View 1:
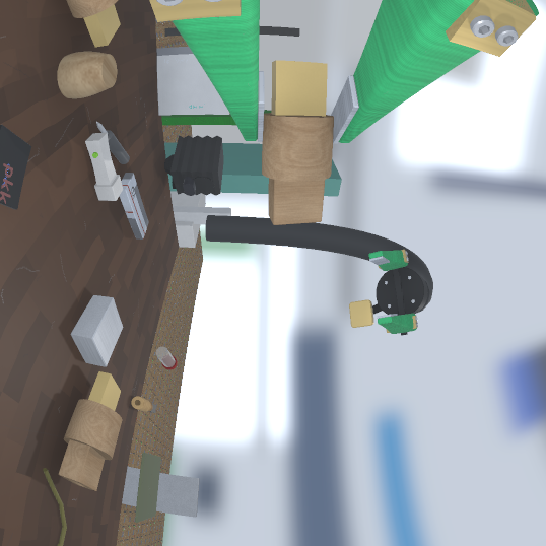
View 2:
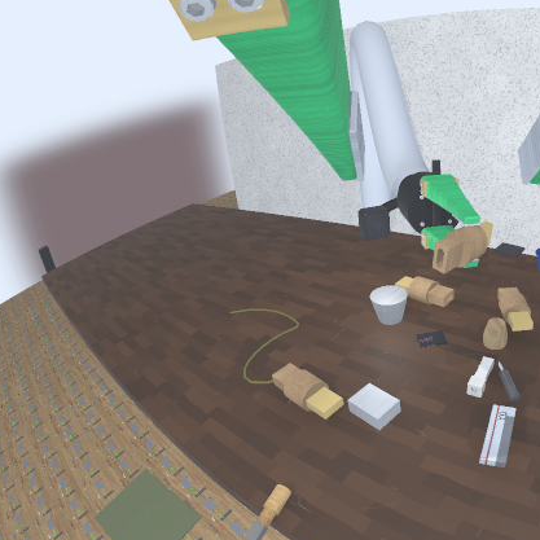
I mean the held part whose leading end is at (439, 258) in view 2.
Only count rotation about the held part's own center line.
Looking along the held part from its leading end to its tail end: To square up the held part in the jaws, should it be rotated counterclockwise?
yes
